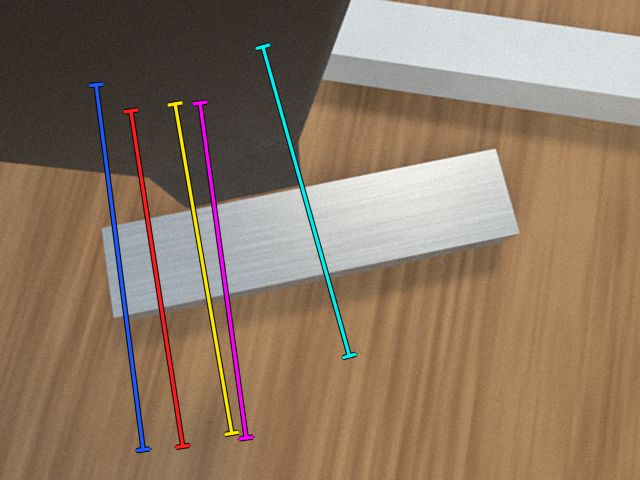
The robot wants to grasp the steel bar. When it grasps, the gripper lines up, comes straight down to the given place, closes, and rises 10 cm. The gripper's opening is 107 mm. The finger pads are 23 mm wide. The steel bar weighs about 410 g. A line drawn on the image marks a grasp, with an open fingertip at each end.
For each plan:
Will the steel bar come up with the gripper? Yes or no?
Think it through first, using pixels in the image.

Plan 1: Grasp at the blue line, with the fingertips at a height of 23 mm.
Open fingertips: (96, 84) and (143, 449)
Way in: clear.
Between the pads: nothing. They close 7 mm short of it.
Answer: No
